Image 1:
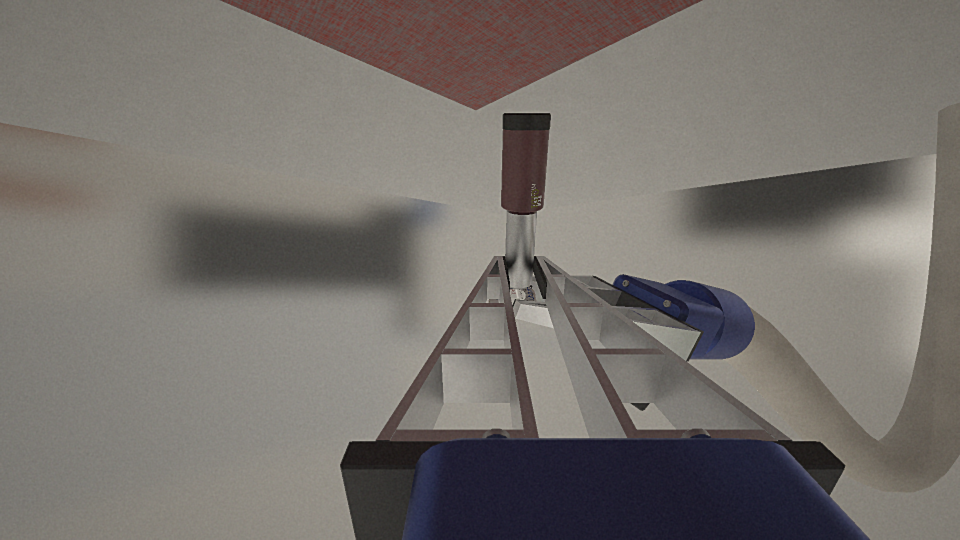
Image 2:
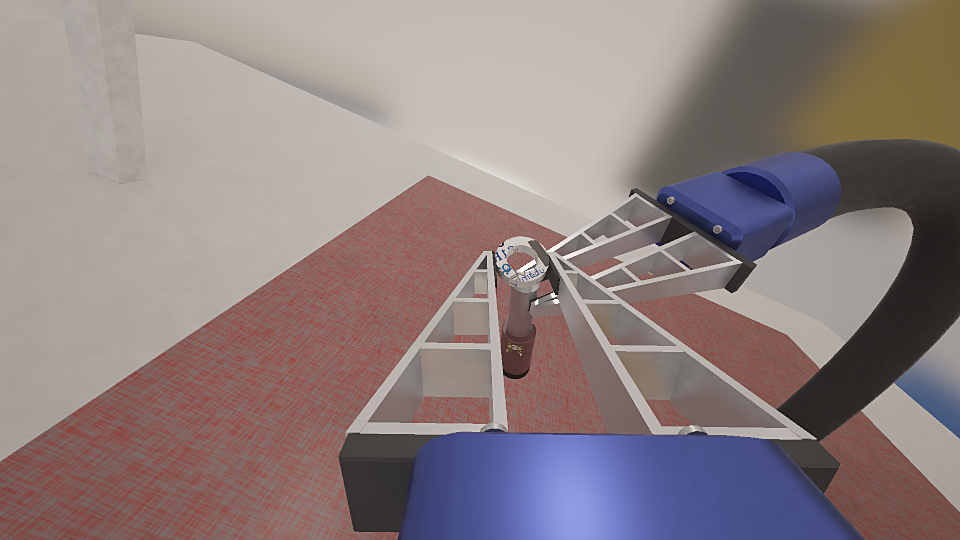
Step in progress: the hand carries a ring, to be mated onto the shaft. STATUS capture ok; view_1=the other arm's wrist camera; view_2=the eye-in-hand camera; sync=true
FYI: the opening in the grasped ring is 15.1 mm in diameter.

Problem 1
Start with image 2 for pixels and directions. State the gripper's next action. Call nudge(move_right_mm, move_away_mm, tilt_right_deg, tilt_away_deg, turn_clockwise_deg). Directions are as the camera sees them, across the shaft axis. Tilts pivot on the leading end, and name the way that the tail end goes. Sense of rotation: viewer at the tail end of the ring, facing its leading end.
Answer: nudge(3.2, -1.2, -3, 14, 0)
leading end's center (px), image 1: (511, 297)
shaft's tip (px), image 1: (518, 284)
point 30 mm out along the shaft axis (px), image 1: (515, 332)
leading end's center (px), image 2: (520, 265)
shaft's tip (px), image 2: (525, 279)
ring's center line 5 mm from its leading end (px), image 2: (521, 259)
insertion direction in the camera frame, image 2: [0.00, 0.71, 0.70]
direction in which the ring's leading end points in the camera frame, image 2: [-0.01, 0.52, 0.85]
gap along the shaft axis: 8 mm
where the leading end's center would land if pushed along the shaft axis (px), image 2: (519, 277)
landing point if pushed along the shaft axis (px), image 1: (512, 283)
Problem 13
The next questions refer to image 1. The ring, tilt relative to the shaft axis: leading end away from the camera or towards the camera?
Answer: towards
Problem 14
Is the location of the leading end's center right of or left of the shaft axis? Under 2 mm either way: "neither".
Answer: left
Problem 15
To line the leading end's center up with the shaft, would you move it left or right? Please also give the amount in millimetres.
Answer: right, 3 mm
